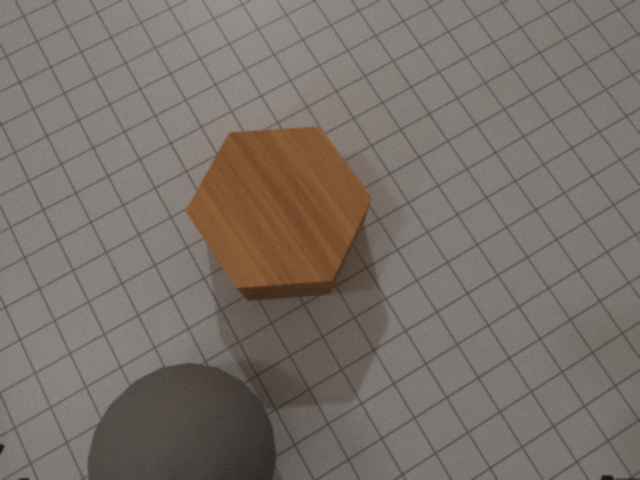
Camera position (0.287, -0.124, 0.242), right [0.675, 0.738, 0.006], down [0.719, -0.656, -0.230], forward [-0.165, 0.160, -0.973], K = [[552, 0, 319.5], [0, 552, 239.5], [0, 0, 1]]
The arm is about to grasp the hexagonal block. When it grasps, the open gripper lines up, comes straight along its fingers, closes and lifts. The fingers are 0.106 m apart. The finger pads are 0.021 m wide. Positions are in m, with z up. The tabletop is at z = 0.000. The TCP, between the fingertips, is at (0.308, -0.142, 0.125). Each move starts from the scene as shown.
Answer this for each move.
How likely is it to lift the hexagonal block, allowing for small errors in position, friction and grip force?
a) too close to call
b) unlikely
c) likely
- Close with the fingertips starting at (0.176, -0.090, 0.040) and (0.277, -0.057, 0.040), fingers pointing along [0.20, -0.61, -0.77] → b
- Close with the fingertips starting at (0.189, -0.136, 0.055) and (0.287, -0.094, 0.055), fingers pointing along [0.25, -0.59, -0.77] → b
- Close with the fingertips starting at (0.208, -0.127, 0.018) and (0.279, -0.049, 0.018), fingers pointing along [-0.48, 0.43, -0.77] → c
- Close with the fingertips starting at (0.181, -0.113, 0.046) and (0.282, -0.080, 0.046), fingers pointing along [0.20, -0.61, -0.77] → a
